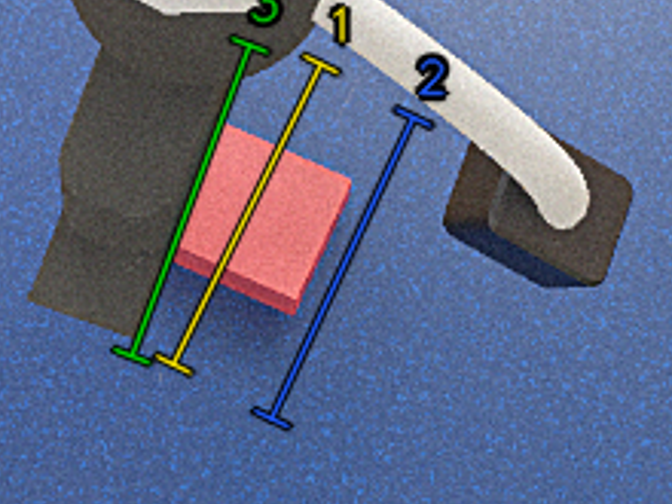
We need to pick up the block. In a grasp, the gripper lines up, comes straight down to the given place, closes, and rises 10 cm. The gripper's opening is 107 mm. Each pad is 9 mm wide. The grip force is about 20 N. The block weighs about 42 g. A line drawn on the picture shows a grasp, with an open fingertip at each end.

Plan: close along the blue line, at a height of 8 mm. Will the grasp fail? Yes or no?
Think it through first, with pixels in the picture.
Open fingertips: (271, 418) and (413, 117)
Way in: clear.
Between the pads: nothing. They close 4 mm to the side of it.
Answer: Yes
